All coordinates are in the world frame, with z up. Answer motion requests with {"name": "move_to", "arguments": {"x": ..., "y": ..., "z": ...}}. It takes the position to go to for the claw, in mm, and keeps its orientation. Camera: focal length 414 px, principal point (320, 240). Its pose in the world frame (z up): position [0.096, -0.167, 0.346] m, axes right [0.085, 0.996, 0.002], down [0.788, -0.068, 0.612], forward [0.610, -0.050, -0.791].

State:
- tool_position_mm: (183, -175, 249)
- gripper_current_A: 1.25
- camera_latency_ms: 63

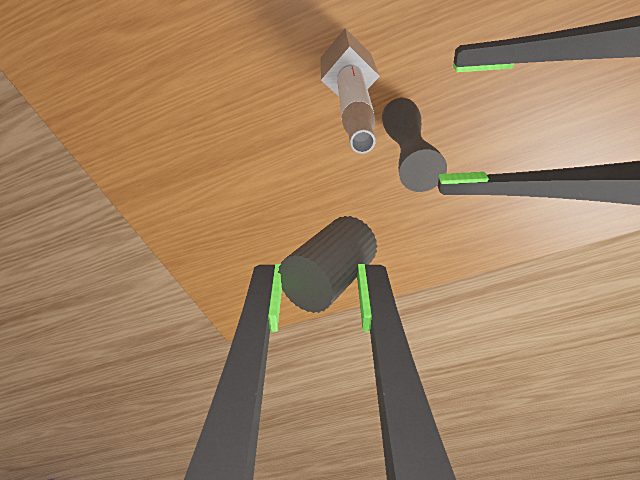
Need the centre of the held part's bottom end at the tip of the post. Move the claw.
{"name": "move_to", "arguments": {"x": 180, "y": -165, "z": 176}}
